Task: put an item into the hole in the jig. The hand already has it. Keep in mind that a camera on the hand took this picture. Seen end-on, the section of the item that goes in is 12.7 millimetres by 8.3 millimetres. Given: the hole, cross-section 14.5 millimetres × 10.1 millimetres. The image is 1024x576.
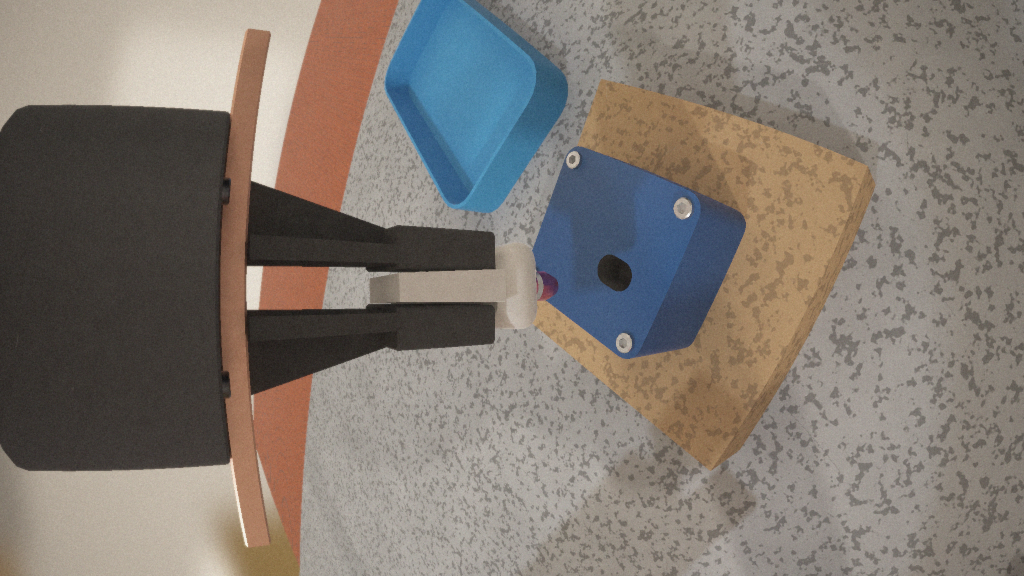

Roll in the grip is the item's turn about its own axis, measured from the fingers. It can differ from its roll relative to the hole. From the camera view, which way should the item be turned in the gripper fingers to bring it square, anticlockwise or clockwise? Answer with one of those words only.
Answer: clockwise
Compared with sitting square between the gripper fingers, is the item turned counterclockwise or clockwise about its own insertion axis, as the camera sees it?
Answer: Counterclockwise
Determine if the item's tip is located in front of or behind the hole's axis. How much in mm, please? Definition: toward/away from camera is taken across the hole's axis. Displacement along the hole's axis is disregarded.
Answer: behind, 5 mm
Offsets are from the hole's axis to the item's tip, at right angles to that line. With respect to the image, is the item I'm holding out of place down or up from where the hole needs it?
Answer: down
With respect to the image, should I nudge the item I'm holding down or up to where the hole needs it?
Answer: up
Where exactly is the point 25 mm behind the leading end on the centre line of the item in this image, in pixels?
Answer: (477, 287)
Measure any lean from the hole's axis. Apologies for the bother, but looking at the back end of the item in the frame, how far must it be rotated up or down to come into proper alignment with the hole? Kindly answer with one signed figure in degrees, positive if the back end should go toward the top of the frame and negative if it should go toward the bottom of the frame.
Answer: +2°
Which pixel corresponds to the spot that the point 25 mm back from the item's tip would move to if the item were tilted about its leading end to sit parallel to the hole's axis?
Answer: (480, 284)
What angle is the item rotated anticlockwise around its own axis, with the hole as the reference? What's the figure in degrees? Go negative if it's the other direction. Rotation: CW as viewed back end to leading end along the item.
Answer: 30
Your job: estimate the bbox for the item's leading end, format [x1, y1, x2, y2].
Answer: [538, 276, 558, 295]
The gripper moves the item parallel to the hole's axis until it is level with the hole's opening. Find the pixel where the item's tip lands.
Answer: (601, 287)
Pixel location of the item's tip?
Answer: (548, 286)
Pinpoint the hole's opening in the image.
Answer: (614, 272)
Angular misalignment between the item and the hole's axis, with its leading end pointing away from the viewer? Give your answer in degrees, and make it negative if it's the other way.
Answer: -3
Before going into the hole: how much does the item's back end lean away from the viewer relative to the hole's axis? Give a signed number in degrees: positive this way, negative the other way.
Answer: 3
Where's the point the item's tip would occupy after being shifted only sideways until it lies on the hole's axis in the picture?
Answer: (562, 269)
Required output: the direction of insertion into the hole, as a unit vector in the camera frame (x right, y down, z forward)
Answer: [0.75, 0.01, 0.66]
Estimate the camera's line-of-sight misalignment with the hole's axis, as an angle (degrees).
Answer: 36°
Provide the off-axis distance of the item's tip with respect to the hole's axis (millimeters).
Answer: 7 mm
